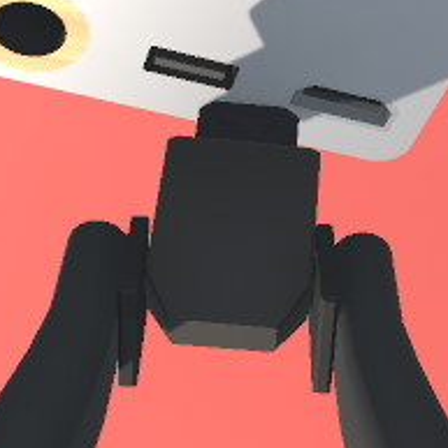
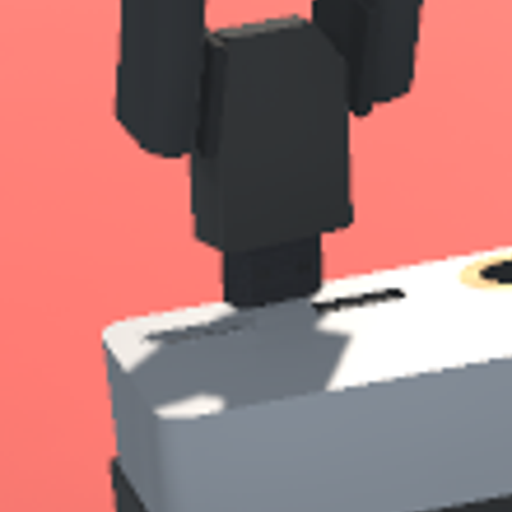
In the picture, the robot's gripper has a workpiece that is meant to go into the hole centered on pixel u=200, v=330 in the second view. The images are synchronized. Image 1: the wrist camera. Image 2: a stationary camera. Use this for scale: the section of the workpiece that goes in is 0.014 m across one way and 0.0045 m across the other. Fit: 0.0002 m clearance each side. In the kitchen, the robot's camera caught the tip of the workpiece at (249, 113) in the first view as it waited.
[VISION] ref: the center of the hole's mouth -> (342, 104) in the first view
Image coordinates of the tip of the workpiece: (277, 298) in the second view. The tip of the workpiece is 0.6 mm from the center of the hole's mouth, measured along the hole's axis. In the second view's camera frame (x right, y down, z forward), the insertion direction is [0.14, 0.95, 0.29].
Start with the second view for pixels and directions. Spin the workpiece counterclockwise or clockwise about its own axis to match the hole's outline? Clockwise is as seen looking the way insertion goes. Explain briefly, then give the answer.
Across its leading end, its midline runs from (231, 308) to (322, 288)
Matched to the hole, that would run from (226, 304) to (327, 292)
So it's rolled about 15° counterclockwise
Answer: Clockwise
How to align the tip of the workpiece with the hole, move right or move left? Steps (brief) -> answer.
Leading end at (277, 298), hole at (200, 330)
Gap along the axis ≈ 0.6 mm
Pushed straight in, it lands at (277, 302)
Its miss has a component of 79.7 px right
Scale that way ≈ 7.49 px/mm
Offset = 79.7 / 7.49 = 10.6 mm
Answer: Left
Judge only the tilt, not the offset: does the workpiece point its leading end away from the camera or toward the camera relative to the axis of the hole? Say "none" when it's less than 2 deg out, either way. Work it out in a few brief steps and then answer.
If it were straight, the workpiece would be seen about 71° from end-on
It's seen about 72° from end-on
Its rear end leans 72 - 71 = 1° away from the camera, so its leading end points toward the camera
Answer: none
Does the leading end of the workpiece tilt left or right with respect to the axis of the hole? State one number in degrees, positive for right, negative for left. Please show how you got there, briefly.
Leading end at (277, 298)
30 mm back along its center line: (265, 83)
If it were straight, that would be at (251, 85)
The difference has a component of 14.6 px right
At about 7.57 px/mm, that's 14.6 / 7.57 = 1.9 mm
Its rear end leans asin(1.9 / 30) = 4° that way, so its leading end points left
Answer: -4
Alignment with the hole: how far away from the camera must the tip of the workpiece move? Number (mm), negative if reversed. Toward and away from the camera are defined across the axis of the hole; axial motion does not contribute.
-7.7
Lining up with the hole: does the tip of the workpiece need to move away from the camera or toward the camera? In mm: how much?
7.7 mm toward
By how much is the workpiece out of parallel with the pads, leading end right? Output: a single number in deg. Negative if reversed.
-3
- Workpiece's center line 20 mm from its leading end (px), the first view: (236, 223)
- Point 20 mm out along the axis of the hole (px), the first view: (346, 215)
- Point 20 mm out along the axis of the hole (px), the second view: (182, 188)
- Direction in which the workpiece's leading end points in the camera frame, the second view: [0.07, 0.96, 0.28]
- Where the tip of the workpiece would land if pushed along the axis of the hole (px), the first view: (249, 110)
